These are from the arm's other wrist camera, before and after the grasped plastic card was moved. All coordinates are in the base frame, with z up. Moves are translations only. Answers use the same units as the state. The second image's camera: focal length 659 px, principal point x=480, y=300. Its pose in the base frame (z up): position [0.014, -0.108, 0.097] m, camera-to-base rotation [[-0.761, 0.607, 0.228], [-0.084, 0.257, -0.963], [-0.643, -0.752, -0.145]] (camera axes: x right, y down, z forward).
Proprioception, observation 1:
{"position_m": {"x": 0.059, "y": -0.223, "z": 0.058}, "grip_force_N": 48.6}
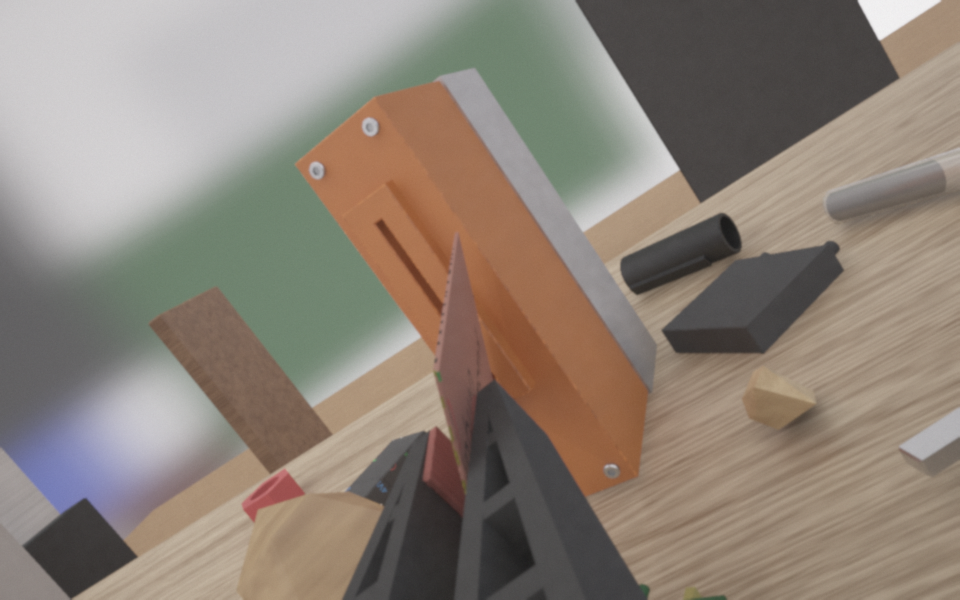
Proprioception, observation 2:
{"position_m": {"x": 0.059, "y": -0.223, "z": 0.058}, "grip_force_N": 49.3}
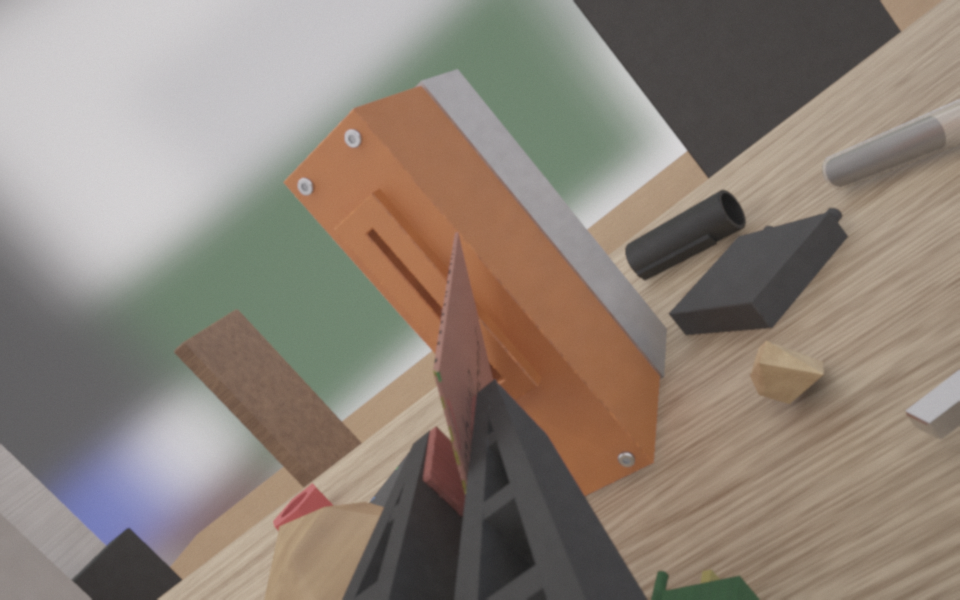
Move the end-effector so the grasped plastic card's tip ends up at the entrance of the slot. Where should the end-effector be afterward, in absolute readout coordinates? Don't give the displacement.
{"x": 0.066, "y": -0.227, "z": 0.069}
